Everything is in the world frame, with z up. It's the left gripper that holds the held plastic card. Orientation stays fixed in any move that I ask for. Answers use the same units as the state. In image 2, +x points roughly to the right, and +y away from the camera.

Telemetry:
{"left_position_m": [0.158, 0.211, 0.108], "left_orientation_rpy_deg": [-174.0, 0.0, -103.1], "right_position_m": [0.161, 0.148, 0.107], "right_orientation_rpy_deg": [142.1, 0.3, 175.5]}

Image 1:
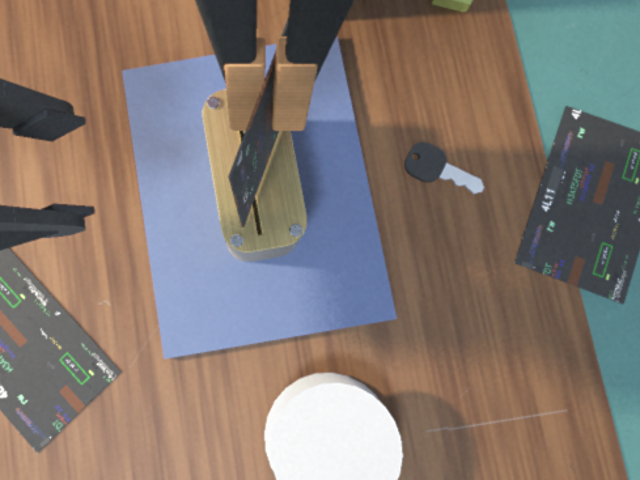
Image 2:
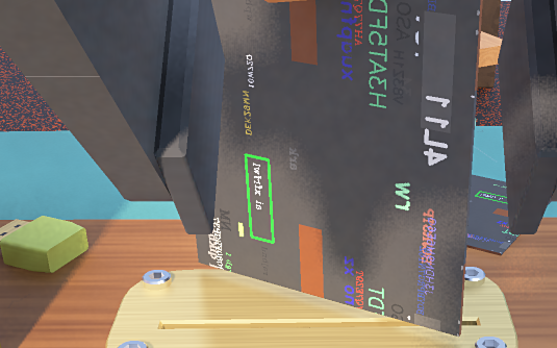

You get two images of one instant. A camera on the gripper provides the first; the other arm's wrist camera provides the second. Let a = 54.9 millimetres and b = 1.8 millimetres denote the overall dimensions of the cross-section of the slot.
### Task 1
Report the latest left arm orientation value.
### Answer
[-174.0, 0.0, -103.1]

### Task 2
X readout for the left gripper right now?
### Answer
0.158

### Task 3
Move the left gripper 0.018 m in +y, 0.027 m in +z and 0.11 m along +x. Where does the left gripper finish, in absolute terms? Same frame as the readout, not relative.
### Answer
[0.268, 0.229, 0.135]
